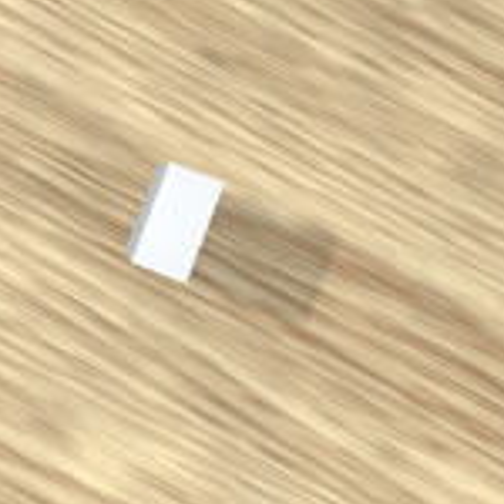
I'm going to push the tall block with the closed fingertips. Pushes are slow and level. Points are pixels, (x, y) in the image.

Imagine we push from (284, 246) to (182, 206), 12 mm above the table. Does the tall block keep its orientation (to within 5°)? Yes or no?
No
